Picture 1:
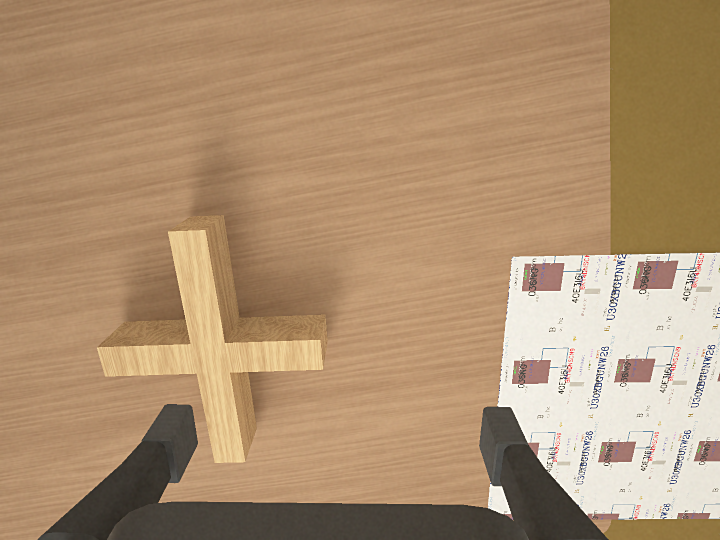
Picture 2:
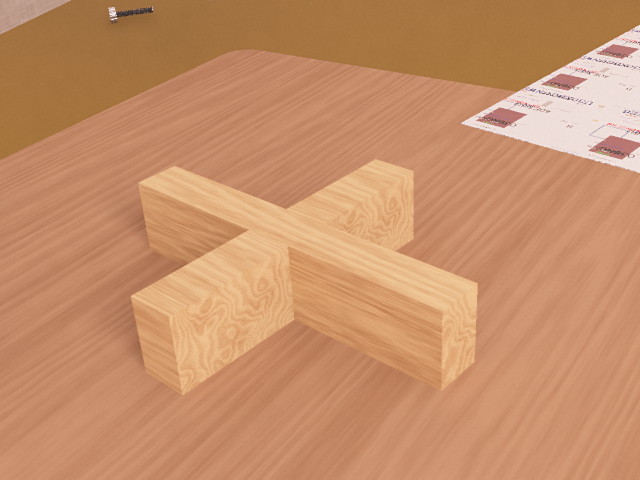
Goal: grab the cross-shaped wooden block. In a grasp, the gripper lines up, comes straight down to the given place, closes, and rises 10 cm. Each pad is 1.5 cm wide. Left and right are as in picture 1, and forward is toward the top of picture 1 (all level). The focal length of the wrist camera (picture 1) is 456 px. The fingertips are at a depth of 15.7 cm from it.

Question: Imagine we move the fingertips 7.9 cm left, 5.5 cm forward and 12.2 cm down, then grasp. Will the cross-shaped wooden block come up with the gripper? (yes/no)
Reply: no

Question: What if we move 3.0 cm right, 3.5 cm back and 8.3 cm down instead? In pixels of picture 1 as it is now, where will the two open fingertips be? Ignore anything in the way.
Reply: [312, 374] and [494, 375]

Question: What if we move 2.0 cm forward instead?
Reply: [188, 374] and [486, 376]
